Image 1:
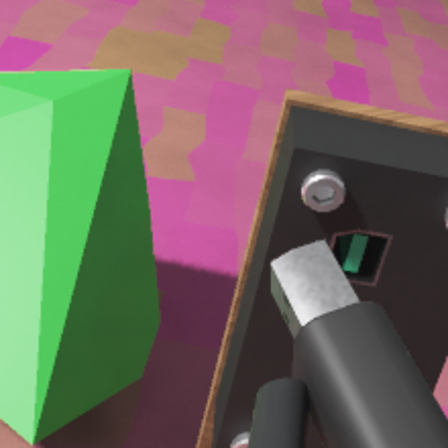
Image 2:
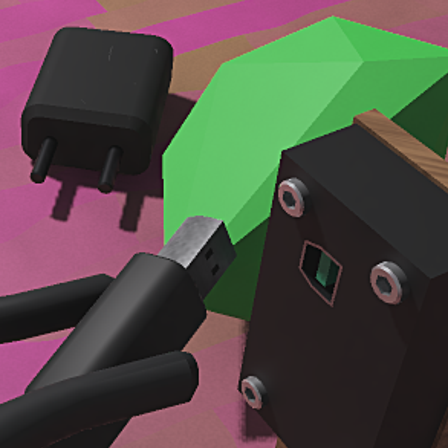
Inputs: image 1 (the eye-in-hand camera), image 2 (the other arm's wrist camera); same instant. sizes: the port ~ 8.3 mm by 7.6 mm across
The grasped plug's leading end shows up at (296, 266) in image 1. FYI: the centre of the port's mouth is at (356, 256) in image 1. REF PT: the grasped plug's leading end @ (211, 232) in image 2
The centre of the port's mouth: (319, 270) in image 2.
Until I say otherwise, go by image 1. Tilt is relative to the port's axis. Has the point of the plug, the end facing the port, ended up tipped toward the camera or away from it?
Toward the camera
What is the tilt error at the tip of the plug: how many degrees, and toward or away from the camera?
20° toward the camera
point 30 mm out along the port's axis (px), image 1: (382, 401)
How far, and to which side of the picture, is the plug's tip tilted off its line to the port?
18° to the left
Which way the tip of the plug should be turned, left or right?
It should be turned to the right.
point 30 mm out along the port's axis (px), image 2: (161, 335)
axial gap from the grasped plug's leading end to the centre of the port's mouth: 0.0137 m
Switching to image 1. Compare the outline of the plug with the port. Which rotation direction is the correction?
Clockwise
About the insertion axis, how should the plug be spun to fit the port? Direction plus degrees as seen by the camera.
CW 16°
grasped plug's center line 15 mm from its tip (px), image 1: (345, 361)
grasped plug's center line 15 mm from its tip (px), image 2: (161, 297)
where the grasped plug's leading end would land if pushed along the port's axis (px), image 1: (292, 212)
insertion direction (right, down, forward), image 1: [-0.08, -0.43, 0.90]
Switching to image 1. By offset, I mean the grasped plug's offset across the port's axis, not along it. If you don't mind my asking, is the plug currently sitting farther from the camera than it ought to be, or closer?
closer
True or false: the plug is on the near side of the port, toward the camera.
True
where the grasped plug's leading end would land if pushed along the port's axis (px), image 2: (281, 205)
